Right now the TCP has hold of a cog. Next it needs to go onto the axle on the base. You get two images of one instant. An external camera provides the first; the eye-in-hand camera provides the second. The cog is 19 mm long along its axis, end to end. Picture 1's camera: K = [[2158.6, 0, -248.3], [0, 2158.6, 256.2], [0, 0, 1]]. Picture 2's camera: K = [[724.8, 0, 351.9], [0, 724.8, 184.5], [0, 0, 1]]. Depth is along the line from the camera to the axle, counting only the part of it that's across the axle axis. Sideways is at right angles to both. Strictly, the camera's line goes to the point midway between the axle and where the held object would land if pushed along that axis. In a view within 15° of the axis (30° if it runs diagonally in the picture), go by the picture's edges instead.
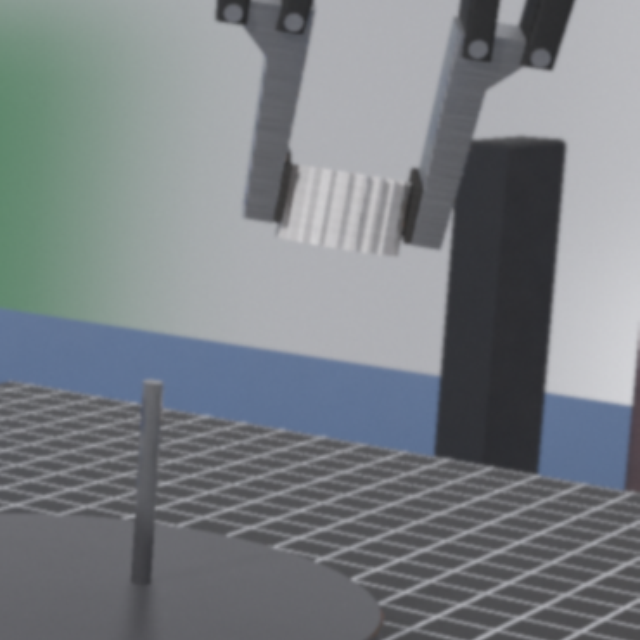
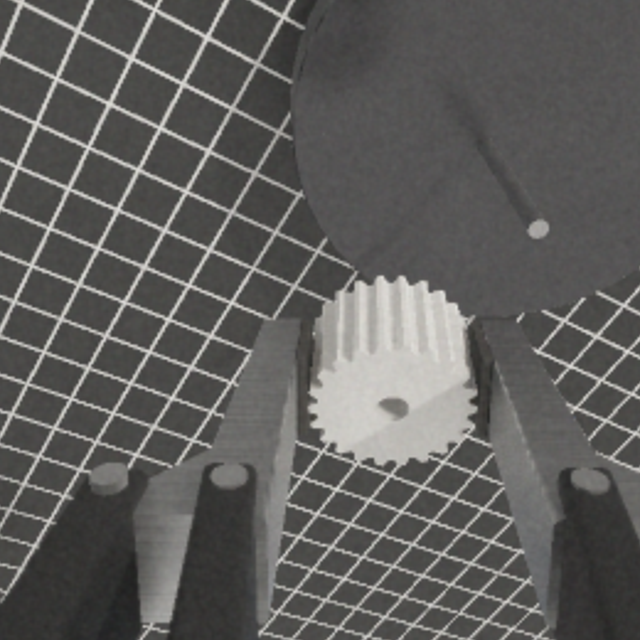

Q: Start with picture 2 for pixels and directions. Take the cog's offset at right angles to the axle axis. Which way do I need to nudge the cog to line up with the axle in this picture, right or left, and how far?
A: Right, 41.3 mm

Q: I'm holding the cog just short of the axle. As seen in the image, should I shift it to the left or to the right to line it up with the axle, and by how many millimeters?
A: To the right, 41.3 mm

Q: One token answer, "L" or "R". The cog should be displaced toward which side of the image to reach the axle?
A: R

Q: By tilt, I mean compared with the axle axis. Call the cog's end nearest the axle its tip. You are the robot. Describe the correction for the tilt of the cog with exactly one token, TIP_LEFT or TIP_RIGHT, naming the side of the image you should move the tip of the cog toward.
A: TIP_LEFT

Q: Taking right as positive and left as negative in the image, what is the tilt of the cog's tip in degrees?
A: 7.1°
